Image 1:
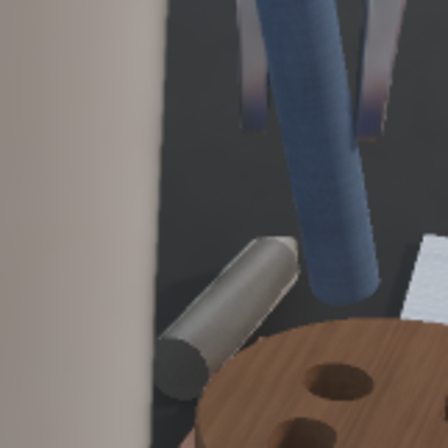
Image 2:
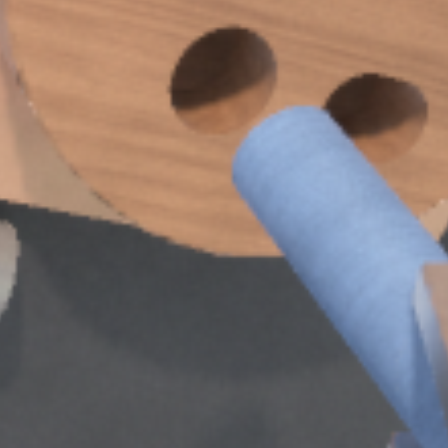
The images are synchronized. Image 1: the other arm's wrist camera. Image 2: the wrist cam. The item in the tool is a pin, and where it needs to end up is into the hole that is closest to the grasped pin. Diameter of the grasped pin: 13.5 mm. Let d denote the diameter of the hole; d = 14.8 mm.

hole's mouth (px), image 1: (337, 381)
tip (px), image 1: (345, 283)
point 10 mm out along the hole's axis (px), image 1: (341, 338)
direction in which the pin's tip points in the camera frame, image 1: [0.19, 0.82, 0.54]
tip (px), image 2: (283, 154)
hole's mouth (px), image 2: (223, 82)
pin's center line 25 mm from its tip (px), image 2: (393, 295)
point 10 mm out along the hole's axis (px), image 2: (249, 112)
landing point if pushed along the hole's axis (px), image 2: (222, 83)
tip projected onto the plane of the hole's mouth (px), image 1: (336, 381)

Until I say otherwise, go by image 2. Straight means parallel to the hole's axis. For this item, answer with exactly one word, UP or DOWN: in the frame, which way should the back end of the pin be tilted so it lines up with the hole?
UP

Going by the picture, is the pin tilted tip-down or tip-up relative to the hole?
tip-up

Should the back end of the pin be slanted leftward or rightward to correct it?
It should be slanted leftward.

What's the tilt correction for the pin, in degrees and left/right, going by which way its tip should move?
9° right

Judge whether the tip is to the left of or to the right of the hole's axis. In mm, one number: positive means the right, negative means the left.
0

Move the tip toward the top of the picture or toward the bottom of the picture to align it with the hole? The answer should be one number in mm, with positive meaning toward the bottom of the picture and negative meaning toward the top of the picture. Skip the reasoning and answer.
0

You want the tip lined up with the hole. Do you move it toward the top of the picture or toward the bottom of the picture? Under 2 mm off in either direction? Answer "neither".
neither
